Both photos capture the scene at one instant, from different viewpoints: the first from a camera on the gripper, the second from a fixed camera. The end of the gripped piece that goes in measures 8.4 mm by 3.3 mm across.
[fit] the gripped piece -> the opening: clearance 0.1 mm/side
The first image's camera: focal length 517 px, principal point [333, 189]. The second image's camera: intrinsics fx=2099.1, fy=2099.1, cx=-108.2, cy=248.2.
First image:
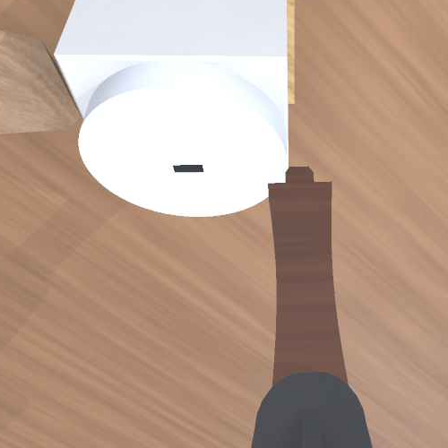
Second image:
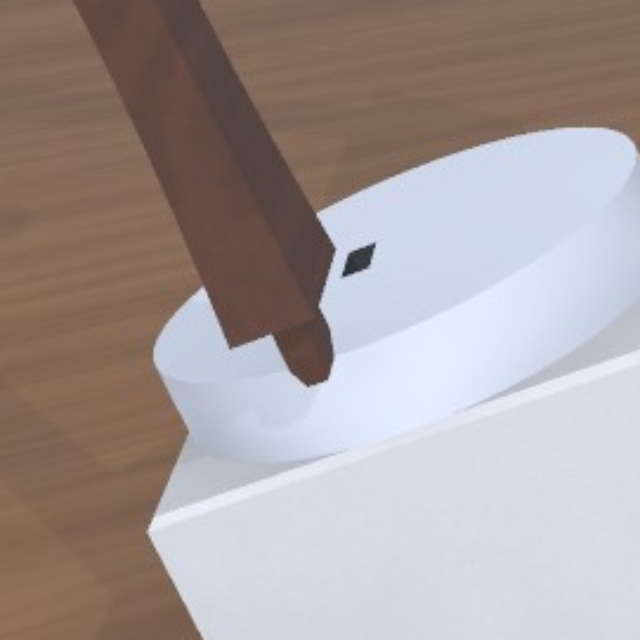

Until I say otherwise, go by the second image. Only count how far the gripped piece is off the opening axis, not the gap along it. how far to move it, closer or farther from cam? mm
farther, 31.8 mm
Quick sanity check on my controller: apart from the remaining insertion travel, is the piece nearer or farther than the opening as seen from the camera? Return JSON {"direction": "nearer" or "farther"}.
{"direction": "nearer"}
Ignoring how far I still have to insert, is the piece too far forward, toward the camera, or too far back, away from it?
It's too far forward.
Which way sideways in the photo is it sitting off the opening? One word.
left
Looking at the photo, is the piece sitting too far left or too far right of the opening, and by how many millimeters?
Too far left, 8.8 mm
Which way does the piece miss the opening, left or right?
left
